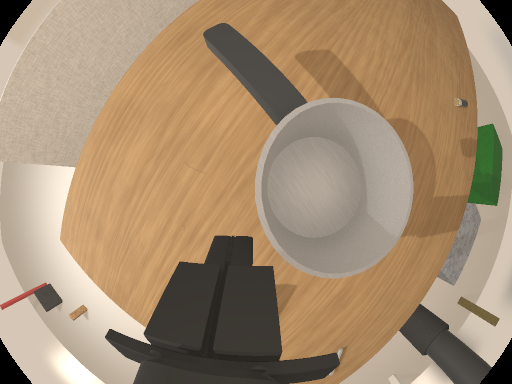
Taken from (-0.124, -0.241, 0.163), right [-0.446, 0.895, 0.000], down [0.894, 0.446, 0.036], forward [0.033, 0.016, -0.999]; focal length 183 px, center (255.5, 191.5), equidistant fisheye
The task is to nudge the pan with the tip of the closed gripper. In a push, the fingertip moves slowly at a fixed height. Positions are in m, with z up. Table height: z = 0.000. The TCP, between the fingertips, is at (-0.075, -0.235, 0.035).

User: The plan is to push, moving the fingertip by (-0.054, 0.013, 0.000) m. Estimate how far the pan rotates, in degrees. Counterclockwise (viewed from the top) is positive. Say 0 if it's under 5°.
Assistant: -14

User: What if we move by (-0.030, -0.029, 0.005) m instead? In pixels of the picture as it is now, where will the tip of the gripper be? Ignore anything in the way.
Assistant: (214, 194)

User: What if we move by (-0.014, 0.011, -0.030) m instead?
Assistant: (256, 228)
